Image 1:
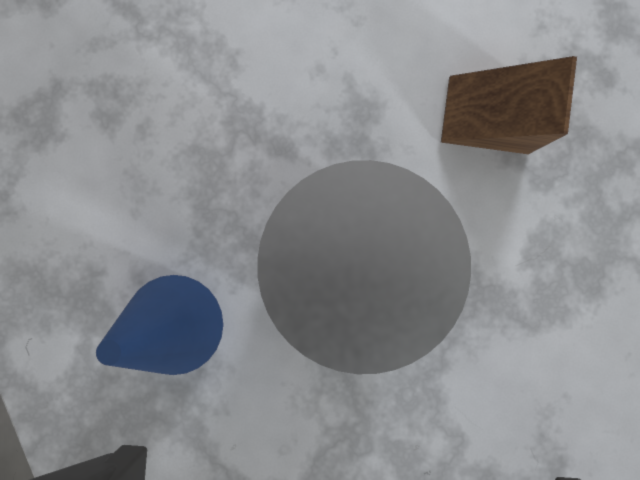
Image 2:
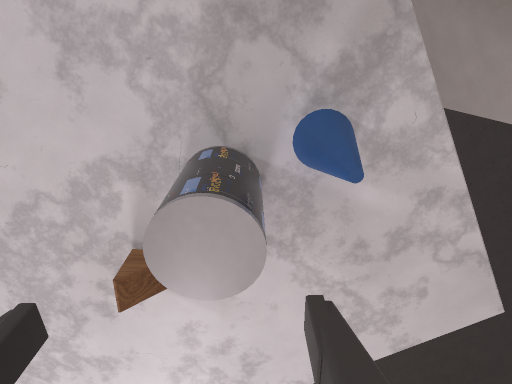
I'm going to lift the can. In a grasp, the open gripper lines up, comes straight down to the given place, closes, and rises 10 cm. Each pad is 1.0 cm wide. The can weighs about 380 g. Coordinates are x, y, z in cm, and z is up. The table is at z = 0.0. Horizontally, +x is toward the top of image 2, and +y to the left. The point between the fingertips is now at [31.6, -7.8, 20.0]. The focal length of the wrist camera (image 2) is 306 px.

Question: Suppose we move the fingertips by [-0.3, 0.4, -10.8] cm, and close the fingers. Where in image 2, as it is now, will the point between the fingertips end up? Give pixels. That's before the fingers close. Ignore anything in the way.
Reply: [208, 183]

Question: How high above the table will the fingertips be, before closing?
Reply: 9.2 cm

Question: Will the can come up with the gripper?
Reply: No.
